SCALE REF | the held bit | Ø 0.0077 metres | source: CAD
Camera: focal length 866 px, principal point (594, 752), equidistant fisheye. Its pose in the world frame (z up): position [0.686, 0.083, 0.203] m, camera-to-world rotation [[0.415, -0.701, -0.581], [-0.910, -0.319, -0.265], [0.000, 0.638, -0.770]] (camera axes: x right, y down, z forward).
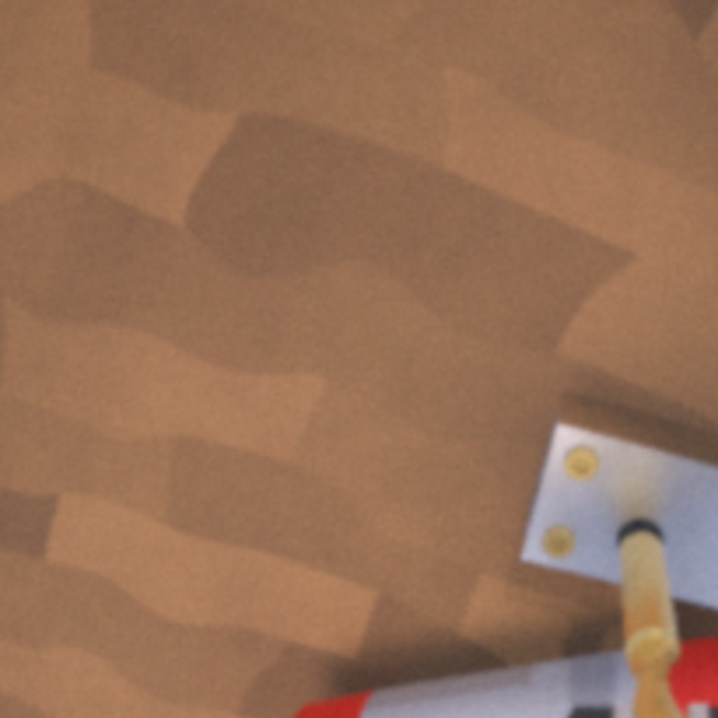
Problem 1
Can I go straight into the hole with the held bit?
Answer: Yes. It's lined up and straight, so push it straight in.
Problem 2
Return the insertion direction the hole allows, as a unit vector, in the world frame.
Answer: [0.00, 0.00, -1.00]
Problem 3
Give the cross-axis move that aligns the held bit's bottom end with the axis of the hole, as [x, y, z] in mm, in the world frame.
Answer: [0.0, 0.0, 0.0]
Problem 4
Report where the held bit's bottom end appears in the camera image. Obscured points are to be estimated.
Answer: (641, 550)
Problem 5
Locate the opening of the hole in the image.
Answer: (640, 539)
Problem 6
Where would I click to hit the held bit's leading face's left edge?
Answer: (623, 552)
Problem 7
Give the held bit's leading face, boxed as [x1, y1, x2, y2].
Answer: [623, 535, 658, 566]
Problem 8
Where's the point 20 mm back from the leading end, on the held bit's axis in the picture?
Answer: (647, 607)
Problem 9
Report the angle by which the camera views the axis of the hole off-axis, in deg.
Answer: 25.8
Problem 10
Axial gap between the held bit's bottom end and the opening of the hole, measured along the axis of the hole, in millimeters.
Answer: 4.5 mm
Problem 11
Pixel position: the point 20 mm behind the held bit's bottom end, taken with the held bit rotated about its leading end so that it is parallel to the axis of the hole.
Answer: (646, 607)
